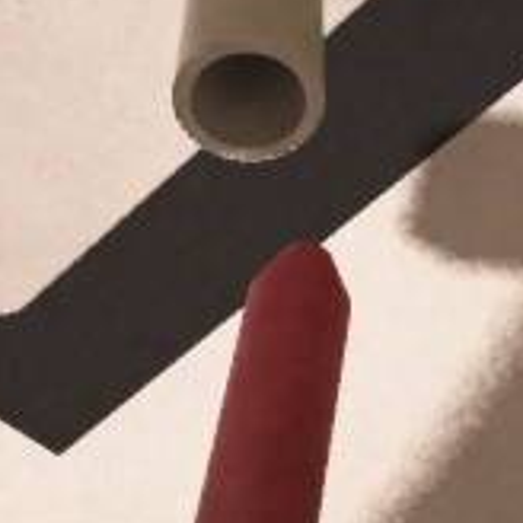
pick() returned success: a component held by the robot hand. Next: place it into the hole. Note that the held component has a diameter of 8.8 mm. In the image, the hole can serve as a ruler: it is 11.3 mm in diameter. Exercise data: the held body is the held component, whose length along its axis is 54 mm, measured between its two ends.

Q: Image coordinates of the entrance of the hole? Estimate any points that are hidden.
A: [247, 101]
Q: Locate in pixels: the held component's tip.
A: [307, 260]
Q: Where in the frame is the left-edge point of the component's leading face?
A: [281, 257]
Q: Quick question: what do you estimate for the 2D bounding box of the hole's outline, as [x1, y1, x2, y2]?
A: [189, 52, 305, 148]
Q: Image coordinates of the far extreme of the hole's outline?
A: [246, 148]
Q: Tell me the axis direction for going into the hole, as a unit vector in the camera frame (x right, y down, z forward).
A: [0.05, -0.55, 0.83]
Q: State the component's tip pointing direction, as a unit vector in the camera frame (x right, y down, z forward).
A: [0.17, -0.57, 0.80]
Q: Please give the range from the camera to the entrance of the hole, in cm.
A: 14.4 cm
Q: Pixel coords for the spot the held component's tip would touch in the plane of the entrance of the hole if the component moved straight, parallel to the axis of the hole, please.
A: [308, 131]
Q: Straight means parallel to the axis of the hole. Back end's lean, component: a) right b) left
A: b
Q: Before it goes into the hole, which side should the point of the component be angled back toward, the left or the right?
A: It should be angled back toward the left.
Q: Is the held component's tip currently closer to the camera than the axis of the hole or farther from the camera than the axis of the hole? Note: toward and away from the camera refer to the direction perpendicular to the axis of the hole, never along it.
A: Farther
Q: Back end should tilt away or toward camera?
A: toward
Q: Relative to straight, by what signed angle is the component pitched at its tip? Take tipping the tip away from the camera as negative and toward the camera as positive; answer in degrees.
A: +2°
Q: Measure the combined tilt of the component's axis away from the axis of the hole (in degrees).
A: 7°
